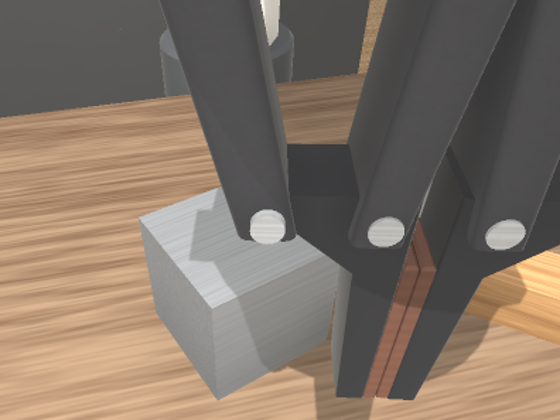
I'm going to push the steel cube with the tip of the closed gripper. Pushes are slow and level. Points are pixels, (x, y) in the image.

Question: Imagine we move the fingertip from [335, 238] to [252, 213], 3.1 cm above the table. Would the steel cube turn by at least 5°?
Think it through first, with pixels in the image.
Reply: In the image, it goes mostly left.
The center of mass is at [238, 283]. Projected to the push's height, it's at [238, 266].
The push's line passes above the center of mass.
Pushing left, above the center of mass, turns it counterclockwise.
Answer: Yes
